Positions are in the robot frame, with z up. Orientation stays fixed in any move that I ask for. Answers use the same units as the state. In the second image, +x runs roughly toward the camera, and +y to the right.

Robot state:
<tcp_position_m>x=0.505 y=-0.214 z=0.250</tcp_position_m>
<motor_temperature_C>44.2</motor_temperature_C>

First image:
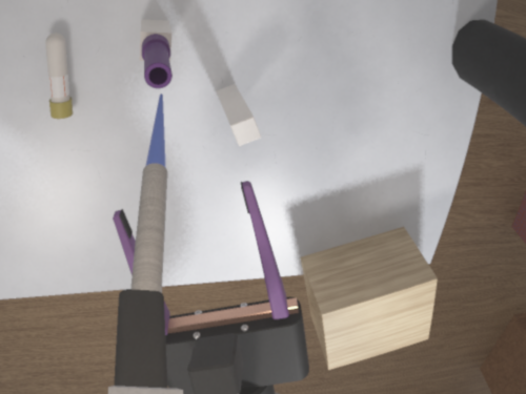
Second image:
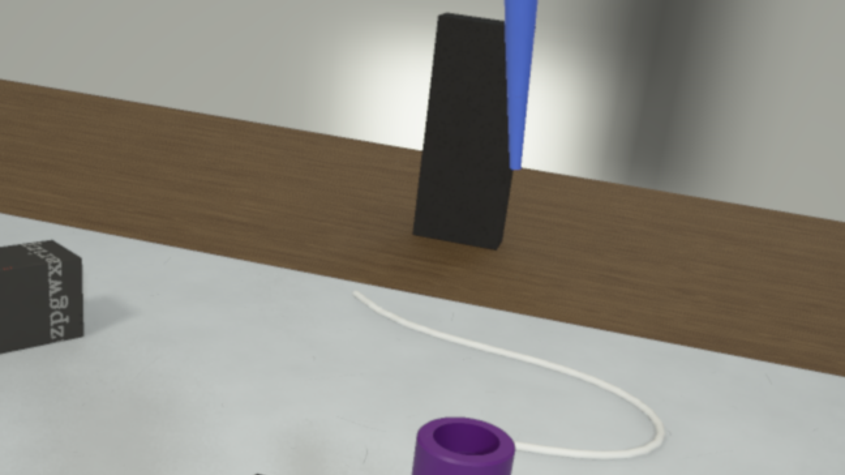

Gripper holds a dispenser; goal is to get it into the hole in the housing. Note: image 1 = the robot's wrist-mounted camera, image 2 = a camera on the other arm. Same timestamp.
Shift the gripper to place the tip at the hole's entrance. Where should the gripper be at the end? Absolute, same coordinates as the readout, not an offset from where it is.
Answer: x=0.508 y=-0.215 z=0.208

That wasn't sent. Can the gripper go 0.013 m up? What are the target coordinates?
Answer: x=0.505 y=-0.214 z=0.263
